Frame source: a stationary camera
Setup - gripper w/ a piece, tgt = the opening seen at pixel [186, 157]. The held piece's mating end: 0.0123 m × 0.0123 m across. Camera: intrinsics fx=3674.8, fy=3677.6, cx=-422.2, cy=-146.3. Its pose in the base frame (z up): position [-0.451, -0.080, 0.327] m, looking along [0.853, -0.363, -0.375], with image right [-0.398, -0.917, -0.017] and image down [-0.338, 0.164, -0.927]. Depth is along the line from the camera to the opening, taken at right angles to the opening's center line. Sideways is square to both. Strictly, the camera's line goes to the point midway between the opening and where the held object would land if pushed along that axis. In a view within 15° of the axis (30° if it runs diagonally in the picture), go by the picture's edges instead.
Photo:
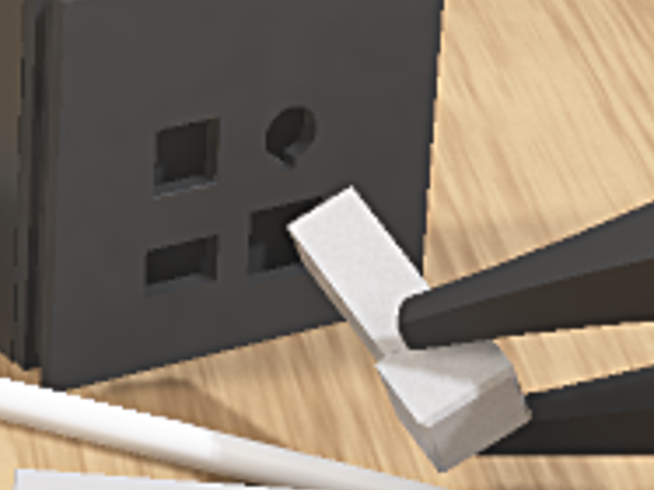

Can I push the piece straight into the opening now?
Not yet. Swing the piece's rear end 13.8° up in the image and 13.3° closer to the camera, pivoting on its leading end. Turn it 29.9° clockwise, as seen from its rear end. Shift the piece 5.1 mm down in the image and 5.5 mm closer to the camera. Then slide it straight in.
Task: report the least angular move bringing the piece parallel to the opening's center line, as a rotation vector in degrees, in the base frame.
[0, 19, 0]
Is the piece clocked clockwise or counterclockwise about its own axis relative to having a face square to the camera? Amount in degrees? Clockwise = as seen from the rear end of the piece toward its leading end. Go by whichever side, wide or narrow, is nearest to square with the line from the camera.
clockwise, 8.1°
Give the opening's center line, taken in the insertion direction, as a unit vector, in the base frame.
[1.00, 0.00, 0.00]
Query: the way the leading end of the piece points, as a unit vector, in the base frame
[0.94, 0.01, 0.33]
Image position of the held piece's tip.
[325, 223]
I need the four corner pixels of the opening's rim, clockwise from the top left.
[157, 131], [219, 117], [216, 182], [153, 197]
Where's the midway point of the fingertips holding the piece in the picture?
[431, 380]
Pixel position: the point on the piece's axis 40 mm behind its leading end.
[459, 398]
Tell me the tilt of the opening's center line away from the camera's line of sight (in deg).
41.7°
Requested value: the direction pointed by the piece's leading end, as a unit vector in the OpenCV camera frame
[-0.39, -0.62, 0.68]
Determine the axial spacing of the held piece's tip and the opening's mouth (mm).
30.5 mm
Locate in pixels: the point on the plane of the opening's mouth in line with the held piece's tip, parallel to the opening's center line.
[224, 148]
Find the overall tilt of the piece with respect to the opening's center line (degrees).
19.1°
